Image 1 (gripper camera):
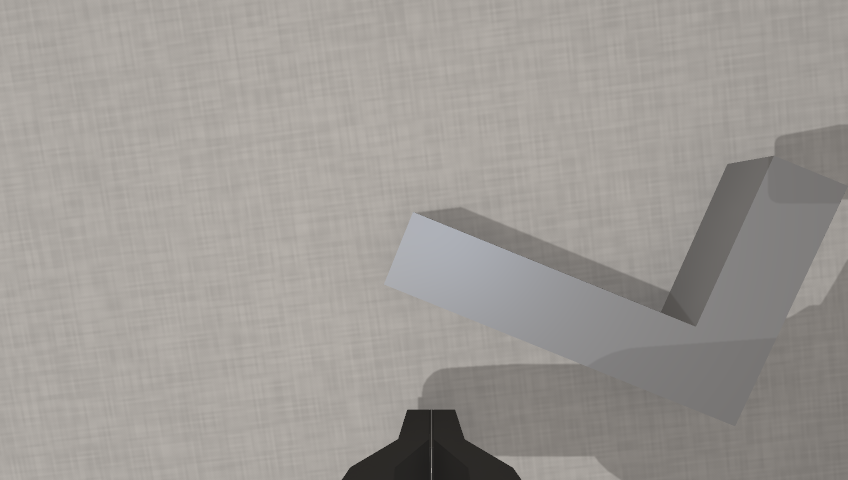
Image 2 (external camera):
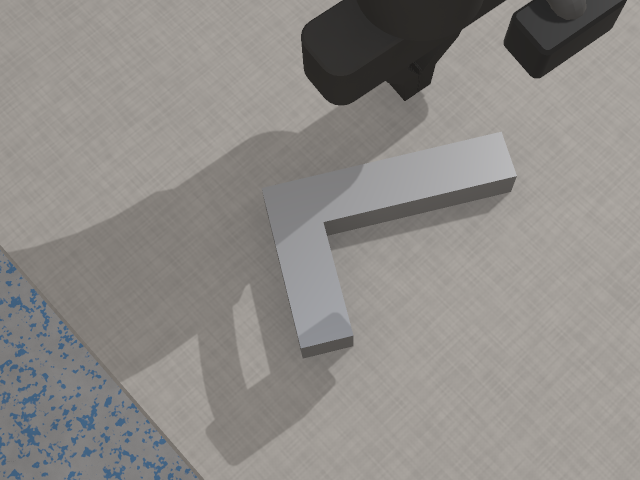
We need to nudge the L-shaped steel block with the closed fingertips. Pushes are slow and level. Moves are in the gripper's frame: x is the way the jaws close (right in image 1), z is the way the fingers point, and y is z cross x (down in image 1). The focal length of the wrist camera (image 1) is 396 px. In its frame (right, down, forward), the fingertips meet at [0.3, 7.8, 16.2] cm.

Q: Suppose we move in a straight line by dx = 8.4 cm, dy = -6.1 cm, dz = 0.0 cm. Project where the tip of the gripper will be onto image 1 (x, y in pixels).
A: [642, 281]

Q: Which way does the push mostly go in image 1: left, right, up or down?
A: right

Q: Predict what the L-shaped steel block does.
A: It slides along with almost no turn.

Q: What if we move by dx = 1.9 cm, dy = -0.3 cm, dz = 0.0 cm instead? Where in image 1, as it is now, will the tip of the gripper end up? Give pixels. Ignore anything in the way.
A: [476, 422]

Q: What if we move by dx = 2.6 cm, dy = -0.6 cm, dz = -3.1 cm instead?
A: [508, 463]
